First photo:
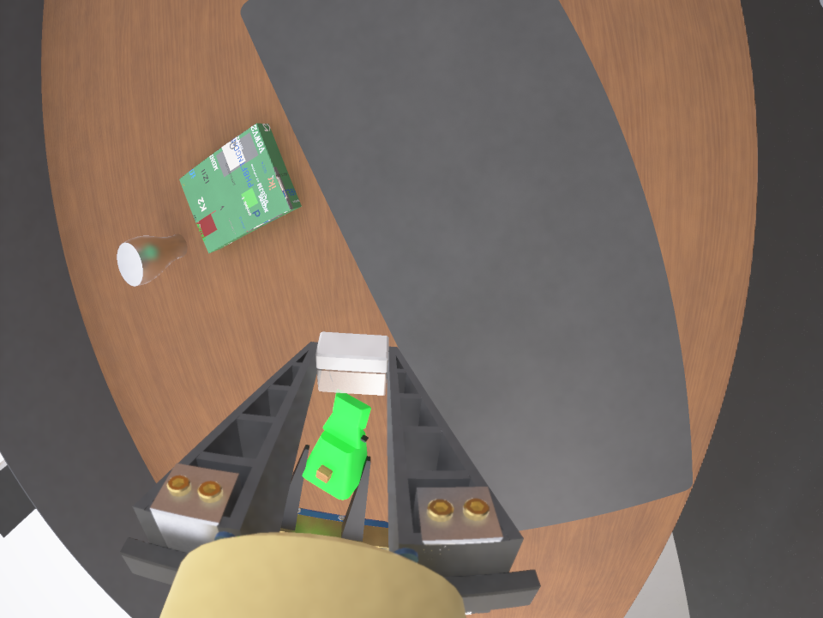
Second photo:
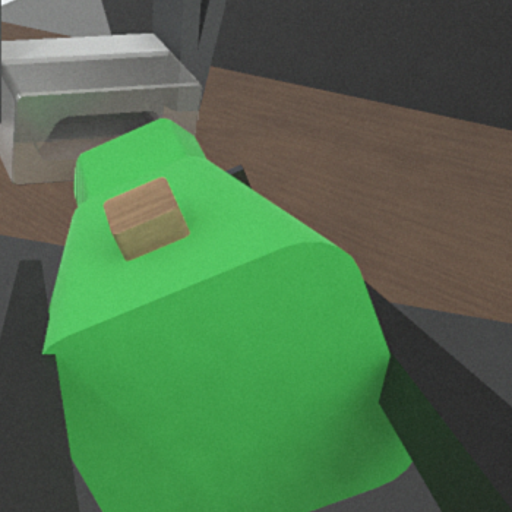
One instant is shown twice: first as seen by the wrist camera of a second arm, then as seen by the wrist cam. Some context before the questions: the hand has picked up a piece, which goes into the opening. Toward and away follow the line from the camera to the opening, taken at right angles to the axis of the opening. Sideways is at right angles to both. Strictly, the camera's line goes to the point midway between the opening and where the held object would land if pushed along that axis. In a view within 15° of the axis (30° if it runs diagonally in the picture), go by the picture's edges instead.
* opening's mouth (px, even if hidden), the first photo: (352, 381)
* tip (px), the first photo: (351, 400)
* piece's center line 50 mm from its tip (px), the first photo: (338, 457)
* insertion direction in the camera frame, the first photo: [0.10, -0.82, -0.57]
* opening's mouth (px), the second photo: (107, 135)
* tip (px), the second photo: (127, 149)
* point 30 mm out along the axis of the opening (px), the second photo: (169, 228)
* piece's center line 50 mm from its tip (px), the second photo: (198, 332)
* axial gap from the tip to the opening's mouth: 11.0 mm
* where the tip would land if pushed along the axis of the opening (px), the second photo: (106, 119)
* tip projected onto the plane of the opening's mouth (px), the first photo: (351, 385)
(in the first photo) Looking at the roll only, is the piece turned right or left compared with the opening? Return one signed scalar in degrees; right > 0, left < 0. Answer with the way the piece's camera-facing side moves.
-27
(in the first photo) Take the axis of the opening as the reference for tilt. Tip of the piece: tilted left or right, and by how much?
Right by 9°
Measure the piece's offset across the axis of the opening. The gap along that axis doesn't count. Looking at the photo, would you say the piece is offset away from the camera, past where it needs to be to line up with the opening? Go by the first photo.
No
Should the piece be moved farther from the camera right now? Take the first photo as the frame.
Yes
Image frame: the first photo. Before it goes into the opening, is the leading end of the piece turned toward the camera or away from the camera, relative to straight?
away
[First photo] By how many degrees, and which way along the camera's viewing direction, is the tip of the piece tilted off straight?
2° away from the camera
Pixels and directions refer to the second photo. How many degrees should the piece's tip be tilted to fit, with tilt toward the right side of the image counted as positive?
-6°
